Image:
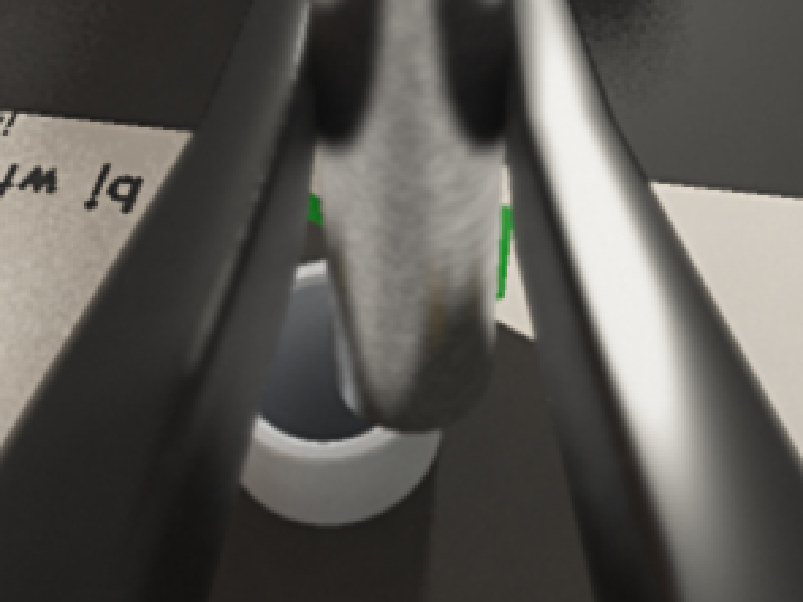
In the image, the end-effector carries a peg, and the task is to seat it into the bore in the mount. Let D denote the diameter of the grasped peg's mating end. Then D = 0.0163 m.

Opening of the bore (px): [329, 354]
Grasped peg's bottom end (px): [413, 358]
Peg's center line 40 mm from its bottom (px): [410, 81]
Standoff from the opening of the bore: 8 mm
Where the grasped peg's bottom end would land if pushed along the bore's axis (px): [413, 402]

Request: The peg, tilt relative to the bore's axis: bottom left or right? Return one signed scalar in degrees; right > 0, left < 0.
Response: 0

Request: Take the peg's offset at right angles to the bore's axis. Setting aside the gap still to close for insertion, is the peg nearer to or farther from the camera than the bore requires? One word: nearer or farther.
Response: nearer

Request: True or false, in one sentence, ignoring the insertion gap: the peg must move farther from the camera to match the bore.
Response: True, it must move farther from the camera.

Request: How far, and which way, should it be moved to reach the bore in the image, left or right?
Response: 9 mm left

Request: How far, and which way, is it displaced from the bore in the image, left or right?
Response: 9 mm right
